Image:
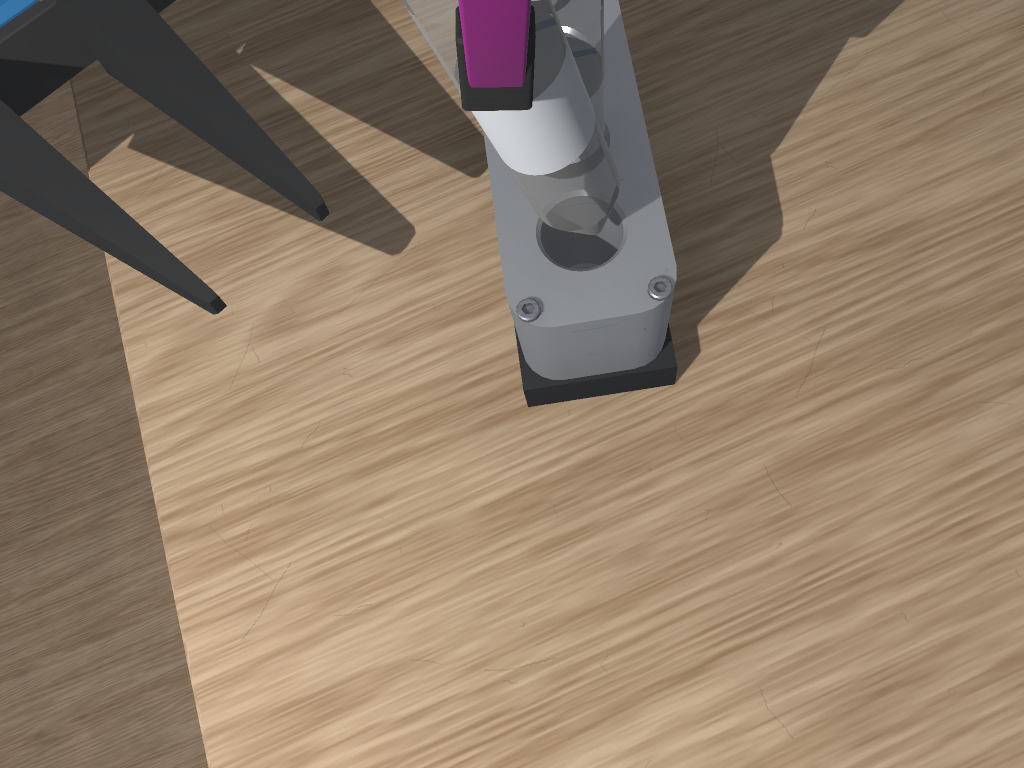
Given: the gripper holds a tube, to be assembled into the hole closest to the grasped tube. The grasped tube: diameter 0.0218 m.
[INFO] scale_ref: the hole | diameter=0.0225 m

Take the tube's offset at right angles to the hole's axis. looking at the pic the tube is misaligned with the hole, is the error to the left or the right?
to the right
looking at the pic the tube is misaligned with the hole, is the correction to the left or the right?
to the left
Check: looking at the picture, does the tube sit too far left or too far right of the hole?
Too far right
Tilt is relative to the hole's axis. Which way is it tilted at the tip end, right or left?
right
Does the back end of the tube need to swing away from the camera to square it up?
Yes
